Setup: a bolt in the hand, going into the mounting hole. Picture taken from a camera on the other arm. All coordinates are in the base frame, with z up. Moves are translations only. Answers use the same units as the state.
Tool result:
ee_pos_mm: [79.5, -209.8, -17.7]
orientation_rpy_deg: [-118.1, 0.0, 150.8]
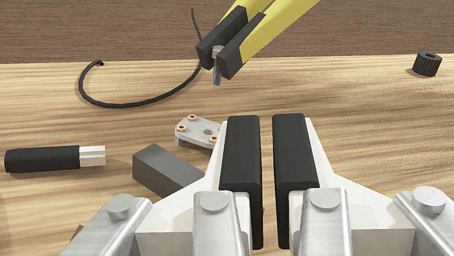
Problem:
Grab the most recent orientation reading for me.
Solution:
[-118.1, 0.0, 150.8]
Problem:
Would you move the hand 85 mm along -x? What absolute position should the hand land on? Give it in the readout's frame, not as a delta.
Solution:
[-5.5, -209.8, -17.7]
